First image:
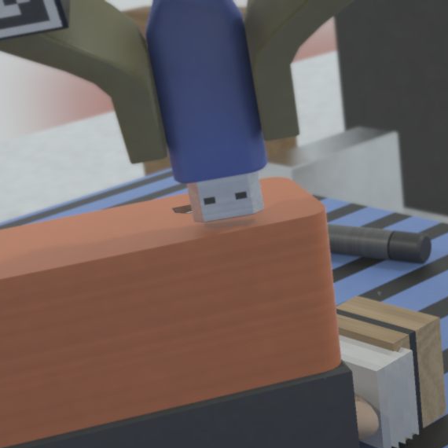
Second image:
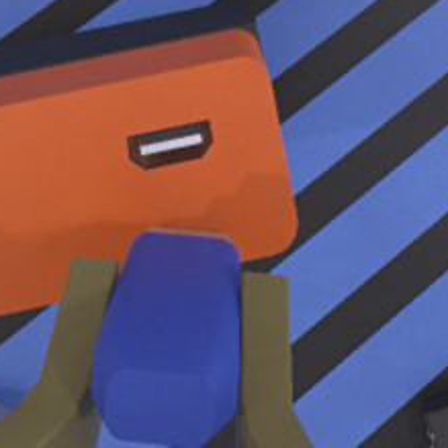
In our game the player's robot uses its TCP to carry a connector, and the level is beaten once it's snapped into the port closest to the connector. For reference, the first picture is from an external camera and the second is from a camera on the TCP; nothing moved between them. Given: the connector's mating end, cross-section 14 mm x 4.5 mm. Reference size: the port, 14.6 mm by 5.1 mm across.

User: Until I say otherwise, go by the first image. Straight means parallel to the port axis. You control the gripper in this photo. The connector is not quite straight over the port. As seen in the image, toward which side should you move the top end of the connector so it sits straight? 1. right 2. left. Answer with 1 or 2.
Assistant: 1

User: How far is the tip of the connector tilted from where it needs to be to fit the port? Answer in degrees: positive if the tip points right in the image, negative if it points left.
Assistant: +3°

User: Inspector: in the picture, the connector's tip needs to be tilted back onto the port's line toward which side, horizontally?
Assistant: Left

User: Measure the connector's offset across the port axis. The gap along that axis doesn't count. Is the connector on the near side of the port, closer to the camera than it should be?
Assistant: Yes

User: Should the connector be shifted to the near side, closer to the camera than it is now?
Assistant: No

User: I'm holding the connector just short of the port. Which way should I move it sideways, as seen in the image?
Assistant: Left.

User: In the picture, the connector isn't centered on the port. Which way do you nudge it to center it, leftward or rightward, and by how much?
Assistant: Leftward, 3.5 mm
